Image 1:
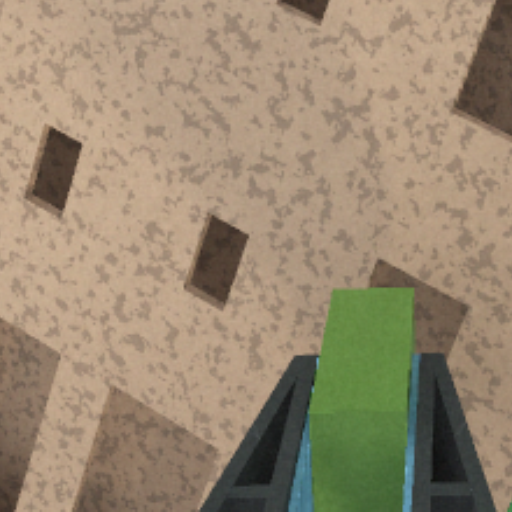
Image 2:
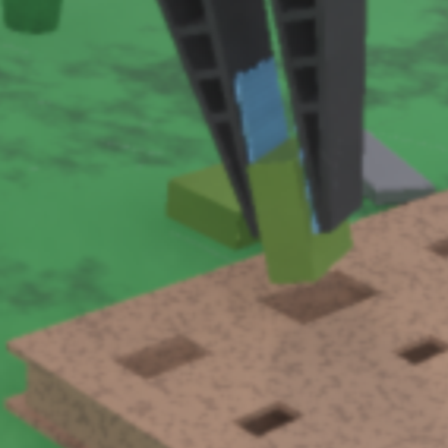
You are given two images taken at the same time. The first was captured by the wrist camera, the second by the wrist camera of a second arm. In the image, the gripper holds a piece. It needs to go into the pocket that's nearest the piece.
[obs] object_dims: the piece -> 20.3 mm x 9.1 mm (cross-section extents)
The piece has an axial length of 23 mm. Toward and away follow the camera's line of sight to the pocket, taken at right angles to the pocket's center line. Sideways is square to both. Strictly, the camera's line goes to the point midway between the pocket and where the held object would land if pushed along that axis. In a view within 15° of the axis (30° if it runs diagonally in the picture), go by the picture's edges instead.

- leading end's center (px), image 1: (375, 368)
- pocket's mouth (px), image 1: (391, 361)
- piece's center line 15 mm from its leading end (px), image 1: (366, 454)
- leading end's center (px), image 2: (312, 265)
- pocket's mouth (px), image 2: (320, 296)
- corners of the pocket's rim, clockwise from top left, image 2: (255, 299), (336, 269), (383, 293), (302, 325)
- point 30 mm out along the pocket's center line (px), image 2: (341, 149)
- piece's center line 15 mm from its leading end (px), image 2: (298, 188)
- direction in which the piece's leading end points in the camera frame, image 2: [0.19, 0.92, 0.35]
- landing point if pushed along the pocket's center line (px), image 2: (307, 301)
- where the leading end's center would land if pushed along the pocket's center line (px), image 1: (400, 336)
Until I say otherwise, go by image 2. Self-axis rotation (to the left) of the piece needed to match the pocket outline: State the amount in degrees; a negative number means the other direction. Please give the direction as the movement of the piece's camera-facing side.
21
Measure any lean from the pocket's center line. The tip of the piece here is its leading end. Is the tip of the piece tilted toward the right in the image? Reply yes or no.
yes
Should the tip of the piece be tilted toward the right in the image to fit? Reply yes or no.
no
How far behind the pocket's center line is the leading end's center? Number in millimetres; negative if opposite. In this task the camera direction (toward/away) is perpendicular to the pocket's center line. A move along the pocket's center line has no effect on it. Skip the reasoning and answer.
-2.9
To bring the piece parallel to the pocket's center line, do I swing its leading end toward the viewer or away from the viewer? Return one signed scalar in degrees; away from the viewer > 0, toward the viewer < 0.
8
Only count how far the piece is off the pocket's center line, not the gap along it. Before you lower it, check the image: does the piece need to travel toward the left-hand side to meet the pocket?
No
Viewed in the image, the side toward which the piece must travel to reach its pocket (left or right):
Right
